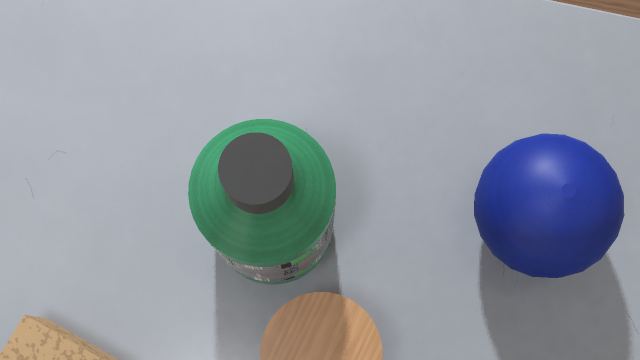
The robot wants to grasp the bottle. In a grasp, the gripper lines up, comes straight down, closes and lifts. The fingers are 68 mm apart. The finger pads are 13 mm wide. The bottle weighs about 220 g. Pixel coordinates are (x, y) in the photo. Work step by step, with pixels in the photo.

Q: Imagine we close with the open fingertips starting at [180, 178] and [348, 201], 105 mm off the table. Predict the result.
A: Way in: clear.
The fingers overlap it by 20 mm from their tips.
Width at the pads: 28 mm
Once gripped, the pads press on it head-on.
Weight: about 220 g
Center of mass: [267, 206], 4 mm horizontally from the middle of where it's gripped
The pads can hold that.
Answer: It's held firmly, and lifts cleanly.
